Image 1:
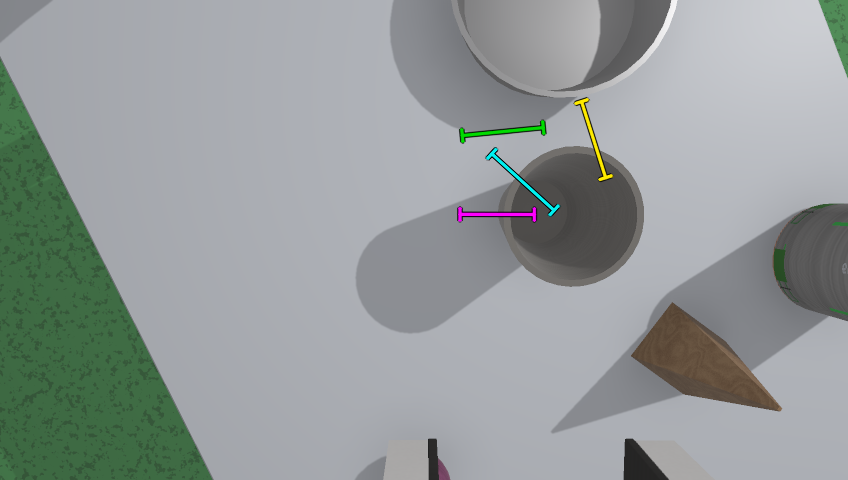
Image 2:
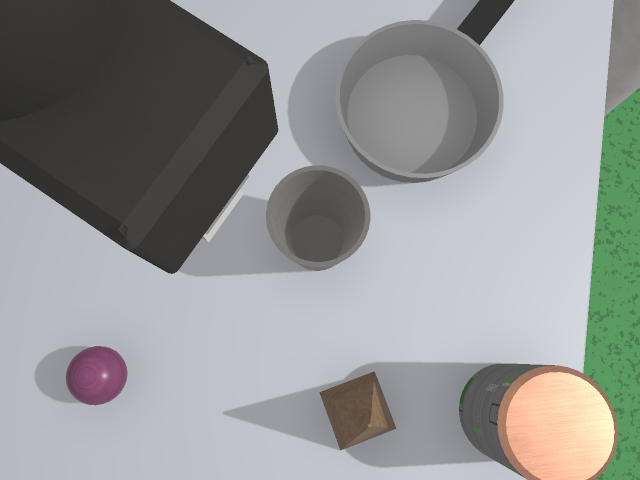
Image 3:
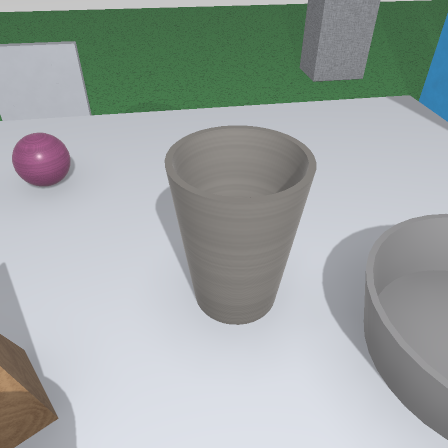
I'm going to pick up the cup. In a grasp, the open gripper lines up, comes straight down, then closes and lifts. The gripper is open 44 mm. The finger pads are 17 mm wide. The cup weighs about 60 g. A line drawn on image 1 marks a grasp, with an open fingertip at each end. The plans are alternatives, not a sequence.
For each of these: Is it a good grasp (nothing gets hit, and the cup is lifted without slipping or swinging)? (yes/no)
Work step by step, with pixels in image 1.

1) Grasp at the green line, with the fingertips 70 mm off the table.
Open fingertips: (462, 135) and (543, 127)
Way in: clear.
Between the pads: nothing. They close 6 mm to the side of it.
Answer: no

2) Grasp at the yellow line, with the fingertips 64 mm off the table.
Open fingertips: (581, 101) and (605, 177)
Way in: a finger hits the cup at (632, 177).
Answer: no
